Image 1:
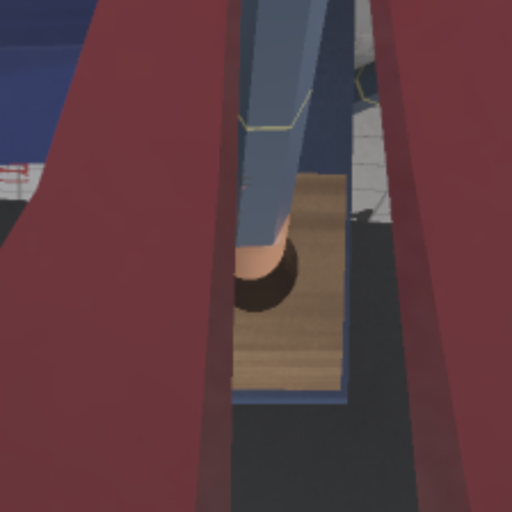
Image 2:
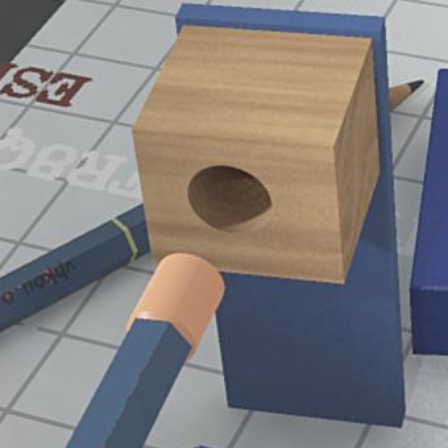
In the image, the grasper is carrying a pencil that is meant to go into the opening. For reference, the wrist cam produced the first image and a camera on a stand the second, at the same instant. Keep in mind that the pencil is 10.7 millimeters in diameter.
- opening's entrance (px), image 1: (257, 267)
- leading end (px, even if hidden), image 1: (250, 244)
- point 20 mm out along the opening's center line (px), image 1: (253, 231)
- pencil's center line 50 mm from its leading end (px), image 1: (264, 124)
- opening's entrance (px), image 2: (229, 200)
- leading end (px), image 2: (193, 276)
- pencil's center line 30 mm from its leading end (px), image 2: (120, 417)
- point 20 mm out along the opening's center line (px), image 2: (195, 282)
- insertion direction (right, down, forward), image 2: [0.23, -0.61, 0.76]
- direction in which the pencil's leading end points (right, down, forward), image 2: [0.30, -0.61, 0.73]
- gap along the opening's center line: 21.3 mm
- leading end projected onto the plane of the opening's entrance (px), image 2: (229, 188)
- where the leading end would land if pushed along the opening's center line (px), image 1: (255, 282)
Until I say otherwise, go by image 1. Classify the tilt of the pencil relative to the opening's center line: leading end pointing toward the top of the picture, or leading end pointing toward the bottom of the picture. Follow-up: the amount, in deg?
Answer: down, 0.6°
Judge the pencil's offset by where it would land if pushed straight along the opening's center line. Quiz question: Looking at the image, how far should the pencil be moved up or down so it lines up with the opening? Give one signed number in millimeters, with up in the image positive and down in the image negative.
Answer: +2.4 mm
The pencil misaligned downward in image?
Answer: Yes
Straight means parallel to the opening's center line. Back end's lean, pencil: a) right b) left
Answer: a
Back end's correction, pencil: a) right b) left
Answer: b
